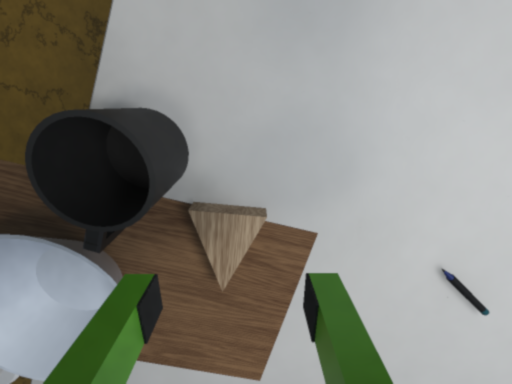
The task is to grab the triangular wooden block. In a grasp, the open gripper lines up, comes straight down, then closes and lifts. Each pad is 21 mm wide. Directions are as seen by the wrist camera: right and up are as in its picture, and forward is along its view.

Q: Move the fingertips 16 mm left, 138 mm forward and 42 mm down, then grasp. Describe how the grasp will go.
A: It's held firmly, and lifts cleanly.

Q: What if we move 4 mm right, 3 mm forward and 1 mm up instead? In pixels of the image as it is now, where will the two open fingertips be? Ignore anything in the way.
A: [171, 286] and [310, 285]

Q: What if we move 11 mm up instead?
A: [160, 269] and [304, 268]

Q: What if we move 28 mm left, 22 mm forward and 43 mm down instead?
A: [127, 350] and [249, 348]
